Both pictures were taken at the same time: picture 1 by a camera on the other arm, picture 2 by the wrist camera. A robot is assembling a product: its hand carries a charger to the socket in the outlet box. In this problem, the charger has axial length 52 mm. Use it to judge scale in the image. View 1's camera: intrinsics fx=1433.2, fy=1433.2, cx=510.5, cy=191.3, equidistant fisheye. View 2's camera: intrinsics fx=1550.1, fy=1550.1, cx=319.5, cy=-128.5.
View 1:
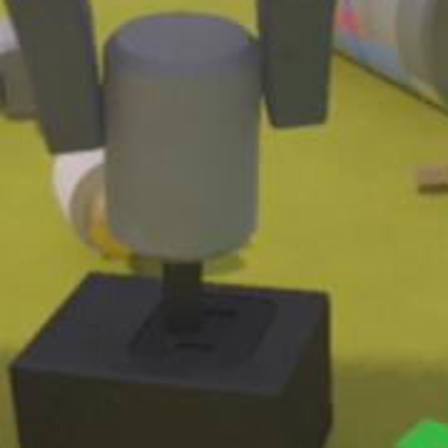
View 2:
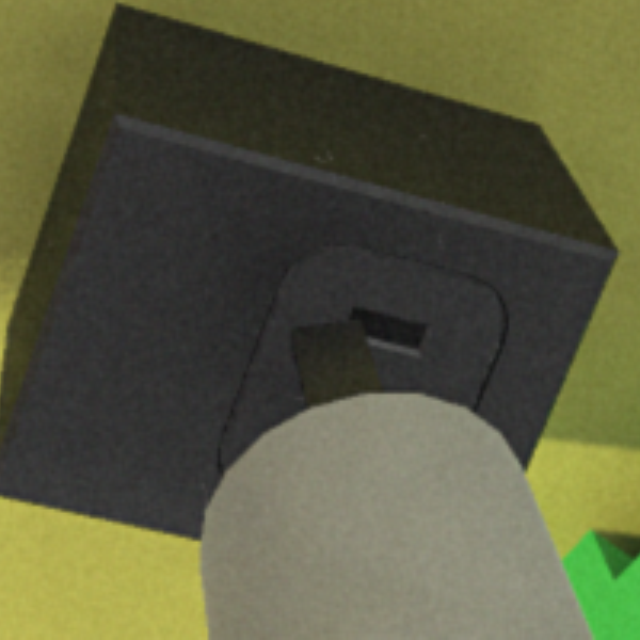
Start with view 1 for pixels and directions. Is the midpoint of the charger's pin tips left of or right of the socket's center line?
Left
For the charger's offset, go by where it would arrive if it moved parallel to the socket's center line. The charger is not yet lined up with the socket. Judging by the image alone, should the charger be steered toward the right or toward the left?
Toward the right
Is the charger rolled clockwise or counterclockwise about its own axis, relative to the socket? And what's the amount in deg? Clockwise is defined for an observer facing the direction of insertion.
Counterclockwise, 21°
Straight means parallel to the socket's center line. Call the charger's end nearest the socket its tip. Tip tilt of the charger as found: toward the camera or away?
As found, the tip is tilted 5° away from the camera.
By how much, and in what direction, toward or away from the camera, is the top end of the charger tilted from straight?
5° toward the camera
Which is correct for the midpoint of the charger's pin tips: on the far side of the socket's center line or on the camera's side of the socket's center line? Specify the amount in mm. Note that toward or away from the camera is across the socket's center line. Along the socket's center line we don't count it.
Far side, 2.1 mm
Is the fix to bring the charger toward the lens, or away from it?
Toward the lens, 2.1 mm.
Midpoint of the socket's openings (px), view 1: (204, 327)
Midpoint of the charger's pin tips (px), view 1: (182, 312)
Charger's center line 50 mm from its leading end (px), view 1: (182, 44)
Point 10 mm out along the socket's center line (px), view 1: (201, 276)
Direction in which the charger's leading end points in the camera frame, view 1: [-0.10, 0.90, 0.43]
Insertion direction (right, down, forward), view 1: [-0.03, 0.93, 0.37]
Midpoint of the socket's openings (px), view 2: (363, 391)
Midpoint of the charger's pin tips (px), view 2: (325, 388)
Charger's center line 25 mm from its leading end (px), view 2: (383, 604)
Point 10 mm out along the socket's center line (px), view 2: (380, 458)
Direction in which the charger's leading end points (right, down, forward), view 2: [-0.17, -0.33, 0.93]
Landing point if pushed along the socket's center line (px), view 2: (322, 373)
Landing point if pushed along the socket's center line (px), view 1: (183, 323)
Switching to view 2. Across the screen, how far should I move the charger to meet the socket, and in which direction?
3.2 mm to the right
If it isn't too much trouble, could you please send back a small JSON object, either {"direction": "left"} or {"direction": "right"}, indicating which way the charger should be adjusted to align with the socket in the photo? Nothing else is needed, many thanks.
{"direction": "right"}
